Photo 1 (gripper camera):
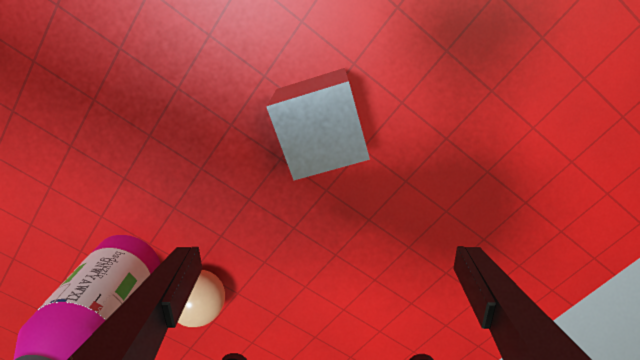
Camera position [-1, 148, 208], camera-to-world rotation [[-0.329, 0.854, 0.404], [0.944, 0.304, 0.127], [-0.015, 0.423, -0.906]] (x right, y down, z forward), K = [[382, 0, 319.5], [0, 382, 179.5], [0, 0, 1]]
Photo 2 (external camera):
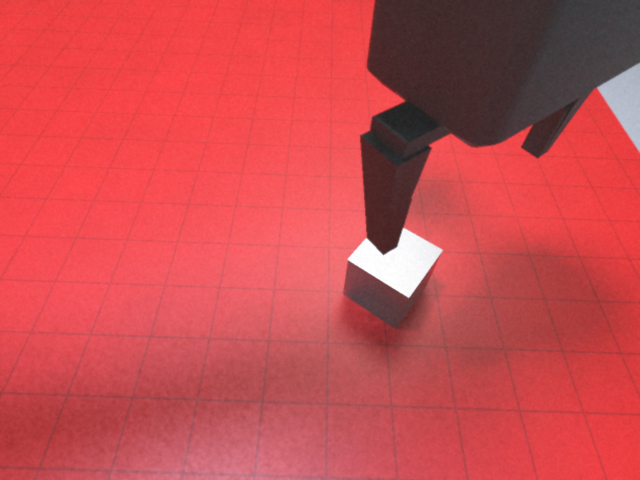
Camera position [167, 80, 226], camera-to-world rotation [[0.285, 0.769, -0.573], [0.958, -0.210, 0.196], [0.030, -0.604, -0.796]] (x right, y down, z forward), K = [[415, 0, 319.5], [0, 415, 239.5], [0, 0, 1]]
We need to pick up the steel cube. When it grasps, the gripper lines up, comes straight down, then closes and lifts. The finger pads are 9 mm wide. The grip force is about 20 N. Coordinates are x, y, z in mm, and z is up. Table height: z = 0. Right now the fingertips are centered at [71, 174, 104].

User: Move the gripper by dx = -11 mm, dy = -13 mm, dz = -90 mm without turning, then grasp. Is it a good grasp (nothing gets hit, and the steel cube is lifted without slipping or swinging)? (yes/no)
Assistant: yes

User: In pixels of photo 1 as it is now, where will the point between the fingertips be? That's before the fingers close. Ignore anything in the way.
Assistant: [310, 131]

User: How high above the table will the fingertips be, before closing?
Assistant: 14 mm
